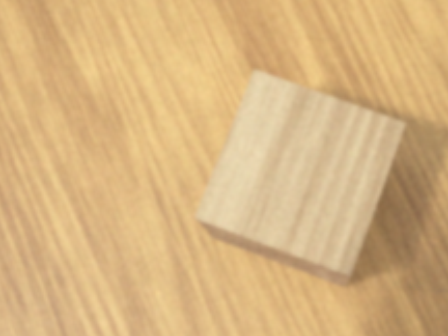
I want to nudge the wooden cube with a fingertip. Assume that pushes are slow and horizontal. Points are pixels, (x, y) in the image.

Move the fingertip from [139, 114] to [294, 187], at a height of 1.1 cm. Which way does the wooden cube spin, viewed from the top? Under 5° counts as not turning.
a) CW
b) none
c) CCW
b

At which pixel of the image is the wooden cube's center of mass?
[302, 185]
